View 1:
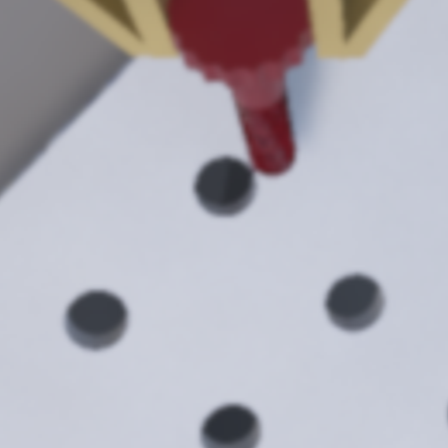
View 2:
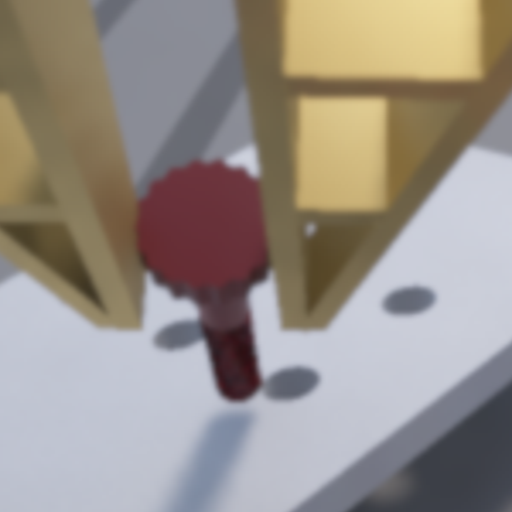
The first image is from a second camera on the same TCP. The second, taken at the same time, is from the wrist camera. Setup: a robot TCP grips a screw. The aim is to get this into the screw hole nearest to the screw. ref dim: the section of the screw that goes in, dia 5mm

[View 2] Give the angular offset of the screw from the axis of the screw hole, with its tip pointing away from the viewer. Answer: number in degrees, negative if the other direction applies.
35
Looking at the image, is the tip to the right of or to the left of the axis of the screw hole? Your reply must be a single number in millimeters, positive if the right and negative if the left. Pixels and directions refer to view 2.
-5.2
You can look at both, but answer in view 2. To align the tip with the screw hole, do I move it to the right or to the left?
right
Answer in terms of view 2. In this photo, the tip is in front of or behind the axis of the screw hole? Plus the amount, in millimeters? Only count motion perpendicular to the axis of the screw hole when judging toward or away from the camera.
3.0 mm in front
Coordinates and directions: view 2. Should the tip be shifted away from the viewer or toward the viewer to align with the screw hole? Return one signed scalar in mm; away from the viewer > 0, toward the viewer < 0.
3.0
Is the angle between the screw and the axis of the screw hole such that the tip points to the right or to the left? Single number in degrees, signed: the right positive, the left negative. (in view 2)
-2
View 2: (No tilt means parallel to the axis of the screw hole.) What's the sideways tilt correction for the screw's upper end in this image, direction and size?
Left, 2°
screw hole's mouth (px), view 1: [225, 186]
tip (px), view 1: [273, 155]
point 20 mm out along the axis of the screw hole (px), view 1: [238, 240]
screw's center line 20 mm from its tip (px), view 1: [255, 74]
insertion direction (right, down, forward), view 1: [-0.22, -0.13, 0.97]
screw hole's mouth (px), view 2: [290, 383]
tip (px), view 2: [238, 382]
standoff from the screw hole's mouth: 3.7 mm
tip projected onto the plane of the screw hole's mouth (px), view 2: [246, 411]
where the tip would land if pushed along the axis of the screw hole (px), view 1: [269, 147]
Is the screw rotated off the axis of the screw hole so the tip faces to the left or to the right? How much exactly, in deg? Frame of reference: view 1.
8 deg right
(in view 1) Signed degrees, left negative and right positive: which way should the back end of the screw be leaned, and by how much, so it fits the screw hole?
+8°
